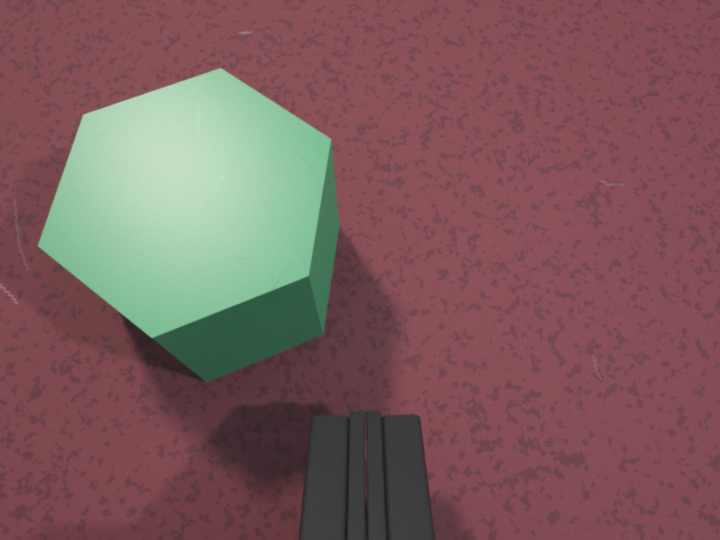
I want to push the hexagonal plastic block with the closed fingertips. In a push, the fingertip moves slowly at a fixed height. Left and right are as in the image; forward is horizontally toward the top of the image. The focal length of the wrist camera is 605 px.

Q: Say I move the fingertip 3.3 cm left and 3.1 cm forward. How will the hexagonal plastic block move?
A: It slides, and turns clockwise by about 30° (seen from above).

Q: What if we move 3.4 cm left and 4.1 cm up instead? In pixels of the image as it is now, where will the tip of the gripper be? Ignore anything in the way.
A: (48, 426)

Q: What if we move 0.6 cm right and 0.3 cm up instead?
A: (401, 455)

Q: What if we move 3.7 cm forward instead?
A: (365, 256)
